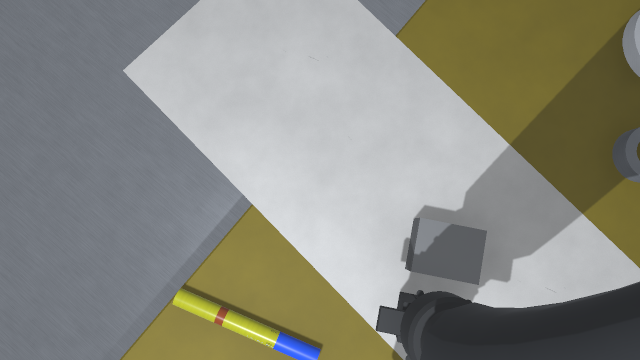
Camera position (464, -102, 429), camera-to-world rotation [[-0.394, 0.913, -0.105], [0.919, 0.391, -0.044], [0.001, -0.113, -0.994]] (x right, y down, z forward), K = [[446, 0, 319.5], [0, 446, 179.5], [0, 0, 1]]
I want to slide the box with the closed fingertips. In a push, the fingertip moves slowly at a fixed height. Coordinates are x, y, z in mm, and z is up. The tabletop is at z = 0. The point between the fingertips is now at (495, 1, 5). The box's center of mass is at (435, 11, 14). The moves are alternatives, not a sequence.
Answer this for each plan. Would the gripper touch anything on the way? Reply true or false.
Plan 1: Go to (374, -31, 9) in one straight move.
true
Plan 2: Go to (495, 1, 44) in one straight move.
false
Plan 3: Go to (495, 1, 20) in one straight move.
false
